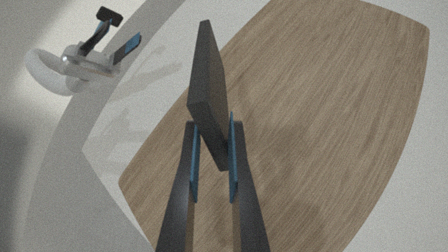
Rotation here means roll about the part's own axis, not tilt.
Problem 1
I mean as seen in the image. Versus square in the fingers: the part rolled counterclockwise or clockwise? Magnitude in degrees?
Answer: counterclockwise, 16°
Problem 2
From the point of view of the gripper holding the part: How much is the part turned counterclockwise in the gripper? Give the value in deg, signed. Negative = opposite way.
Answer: 16
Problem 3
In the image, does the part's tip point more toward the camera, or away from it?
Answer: away
